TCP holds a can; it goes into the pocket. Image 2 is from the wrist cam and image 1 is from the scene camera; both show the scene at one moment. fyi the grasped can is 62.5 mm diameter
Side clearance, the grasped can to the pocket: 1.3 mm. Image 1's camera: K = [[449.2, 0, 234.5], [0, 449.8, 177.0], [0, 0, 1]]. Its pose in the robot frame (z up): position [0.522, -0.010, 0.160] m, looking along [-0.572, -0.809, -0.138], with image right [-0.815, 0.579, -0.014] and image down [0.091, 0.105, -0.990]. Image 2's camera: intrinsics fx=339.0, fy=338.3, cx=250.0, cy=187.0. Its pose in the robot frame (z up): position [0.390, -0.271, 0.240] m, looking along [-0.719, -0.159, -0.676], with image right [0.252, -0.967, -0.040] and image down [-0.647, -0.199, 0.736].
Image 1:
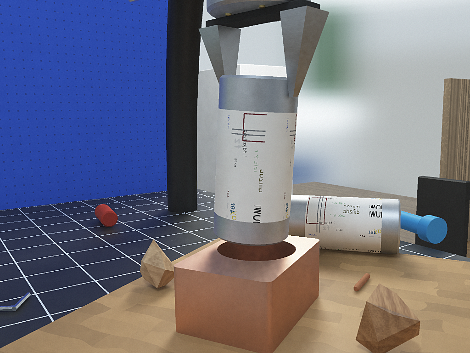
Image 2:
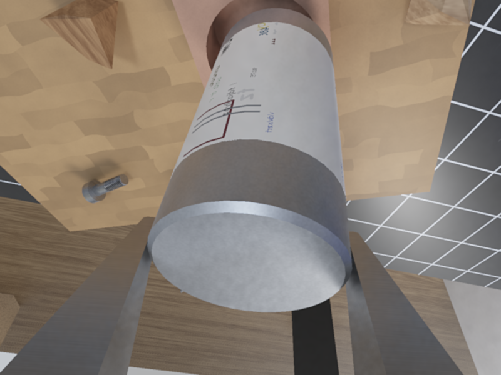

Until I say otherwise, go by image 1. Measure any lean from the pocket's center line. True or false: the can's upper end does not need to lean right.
true

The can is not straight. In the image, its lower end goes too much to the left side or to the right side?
left

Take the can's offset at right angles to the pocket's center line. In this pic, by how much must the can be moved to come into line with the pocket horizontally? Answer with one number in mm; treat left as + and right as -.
-5 mm

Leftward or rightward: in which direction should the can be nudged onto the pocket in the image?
Rightward

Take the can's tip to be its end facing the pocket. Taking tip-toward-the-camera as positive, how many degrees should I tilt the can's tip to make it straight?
3 degrees

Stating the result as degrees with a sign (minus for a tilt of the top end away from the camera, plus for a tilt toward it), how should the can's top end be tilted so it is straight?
-3°

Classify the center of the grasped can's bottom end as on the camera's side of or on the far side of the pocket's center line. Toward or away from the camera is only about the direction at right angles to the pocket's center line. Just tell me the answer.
Far side

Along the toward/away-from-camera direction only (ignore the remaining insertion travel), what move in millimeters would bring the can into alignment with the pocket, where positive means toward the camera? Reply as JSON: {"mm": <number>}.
{"mm": 6}

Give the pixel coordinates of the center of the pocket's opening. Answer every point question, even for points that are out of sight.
(256, 248)

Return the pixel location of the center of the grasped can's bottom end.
(250, 234)

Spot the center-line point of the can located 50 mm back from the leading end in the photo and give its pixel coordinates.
(254, 175)

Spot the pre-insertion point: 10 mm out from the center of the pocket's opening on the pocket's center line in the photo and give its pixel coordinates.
(256, 236)

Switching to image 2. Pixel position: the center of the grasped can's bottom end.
(275, 66)

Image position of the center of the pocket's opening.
(262, 53)

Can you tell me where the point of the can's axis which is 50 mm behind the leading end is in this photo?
(267, 119)

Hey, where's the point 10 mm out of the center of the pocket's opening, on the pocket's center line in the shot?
(262, 62)

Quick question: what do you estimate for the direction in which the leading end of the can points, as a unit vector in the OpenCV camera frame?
[0.12, -0.73, 0.67]

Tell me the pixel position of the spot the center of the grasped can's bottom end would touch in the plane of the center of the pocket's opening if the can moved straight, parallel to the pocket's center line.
(275, 57)

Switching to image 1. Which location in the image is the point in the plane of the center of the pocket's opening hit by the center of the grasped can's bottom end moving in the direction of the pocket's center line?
(250, 246)

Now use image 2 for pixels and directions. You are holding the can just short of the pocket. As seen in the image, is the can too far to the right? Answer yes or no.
Yes
